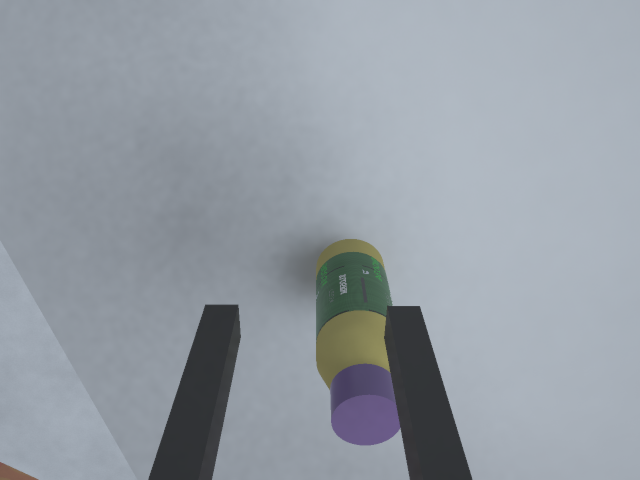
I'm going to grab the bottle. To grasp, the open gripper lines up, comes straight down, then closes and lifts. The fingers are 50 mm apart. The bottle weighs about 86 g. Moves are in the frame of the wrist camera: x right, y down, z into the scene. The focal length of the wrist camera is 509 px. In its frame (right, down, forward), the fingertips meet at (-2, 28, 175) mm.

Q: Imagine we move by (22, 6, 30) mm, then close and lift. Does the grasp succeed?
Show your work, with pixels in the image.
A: Open fingertips: (305, 322) and (429, 323)
Their height above the table: 90 mm
Way in: clear.
Between the pads: nothing. They close 7 mm to the side of it.
Answer: No
